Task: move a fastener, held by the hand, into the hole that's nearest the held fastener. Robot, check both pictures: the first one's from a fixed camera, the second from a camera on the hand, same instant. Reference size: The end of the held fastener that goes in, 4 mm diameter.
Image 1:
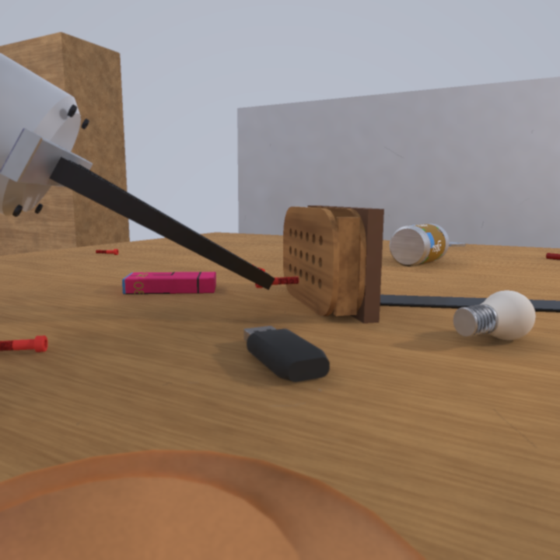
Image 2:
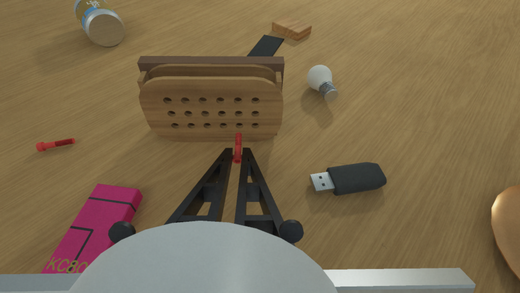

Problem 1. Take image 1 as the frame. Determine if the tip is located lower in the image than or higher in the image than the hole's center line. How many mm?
Higher, 0.3 mm
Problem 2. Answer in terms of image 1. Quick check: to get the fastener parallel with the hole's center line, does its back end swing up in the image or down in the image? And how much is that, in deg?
0 degrees
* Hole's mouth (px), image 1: [313, 280]
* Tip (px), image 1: [298, 280]
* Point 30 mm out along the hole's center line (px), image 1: [255, 282]
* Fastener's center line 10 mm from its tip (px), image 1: [278, 281]
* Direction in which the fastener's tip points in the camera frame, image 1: [0.97, -0.04, 0.25]
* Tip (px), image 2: [238, 134]
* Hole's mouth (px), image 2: [239, 125]
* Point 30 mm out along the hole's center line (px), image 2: [237, 161]
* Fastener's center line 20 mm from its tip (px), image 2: [237, 158]
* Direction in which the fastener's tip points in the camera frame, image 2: [-0.02, -0.75, 0.66]
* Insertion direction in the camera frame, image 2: [-0.02, -0.75, 0.66]
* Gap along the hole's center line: 7.9 mm
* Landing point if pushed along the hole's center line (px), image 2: [239, 125]
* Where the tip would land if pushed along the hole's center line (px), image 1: [312, 279]
